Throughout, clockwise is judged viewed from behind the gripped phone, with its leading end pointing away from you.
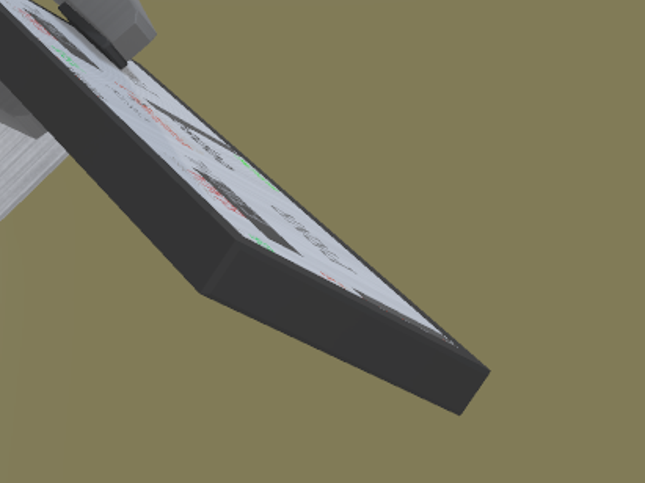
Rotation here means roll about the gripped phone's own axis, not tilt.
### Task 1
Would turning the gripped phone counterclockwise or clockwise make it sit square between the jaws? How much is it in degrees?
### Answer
counterclockwise, 17 deg

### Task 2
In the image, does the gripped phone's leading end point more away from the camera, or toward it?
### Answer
toward
